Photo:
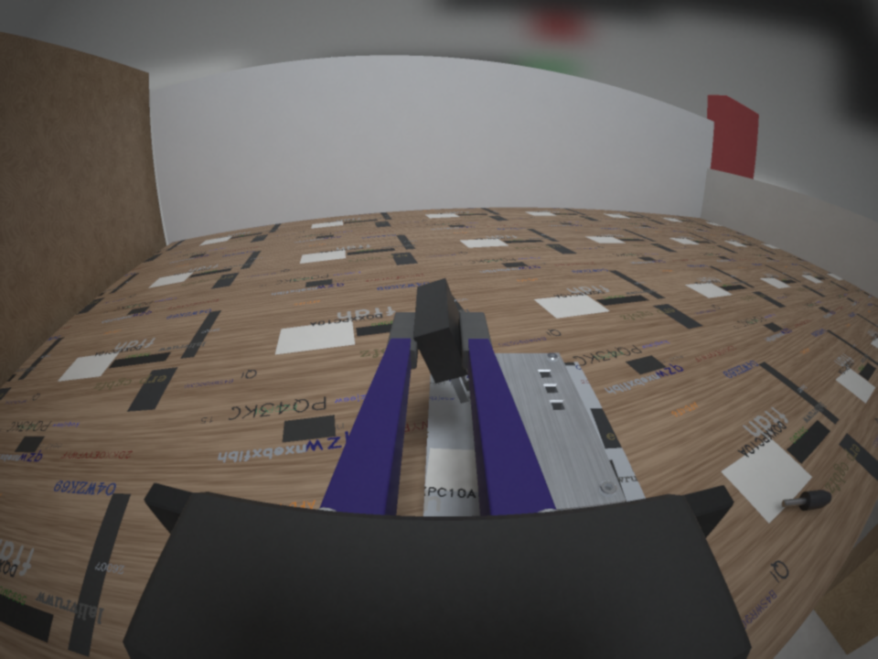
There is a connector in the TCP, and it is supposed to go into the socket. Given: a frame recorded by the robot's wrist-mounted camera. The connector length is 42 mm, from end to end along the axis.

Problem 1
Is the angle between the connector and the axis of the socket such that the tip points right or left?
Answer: right
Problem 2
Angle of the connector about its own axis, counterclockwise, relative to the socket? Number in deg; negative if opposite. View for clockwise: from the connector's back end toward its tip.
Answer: 0
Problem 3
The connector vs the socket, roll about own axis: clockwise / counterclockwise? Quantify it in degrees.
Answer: 0°
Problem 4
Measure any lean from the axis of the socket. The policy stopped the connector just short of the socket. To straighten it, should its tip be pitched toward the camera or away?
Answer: Its tip should be pitched toward the camera.
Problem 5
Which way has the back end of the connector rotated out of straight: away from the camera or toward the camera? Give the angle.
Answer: Toward the camera, 11°
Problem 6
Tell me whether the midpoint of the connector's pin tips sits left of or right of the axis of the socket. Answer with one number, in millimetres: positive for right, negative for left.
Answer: -40.7
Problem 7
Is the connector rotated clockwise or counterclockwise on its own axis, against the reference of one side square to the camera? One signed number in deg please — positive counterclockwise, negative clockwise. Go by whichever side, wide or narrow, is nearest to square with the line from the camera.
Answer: -12
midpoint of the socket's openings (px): [551, 388]
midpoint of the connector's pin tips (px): [462, 380]
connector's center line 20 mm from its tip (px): [448, 346]
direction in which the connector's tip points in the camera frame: [0.33, 0.77, 0.54]
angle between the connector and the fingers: 83°
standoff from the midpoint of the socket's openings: 3.7 mm
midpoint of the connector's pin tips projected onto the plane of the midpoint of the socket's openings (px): [462, 386]
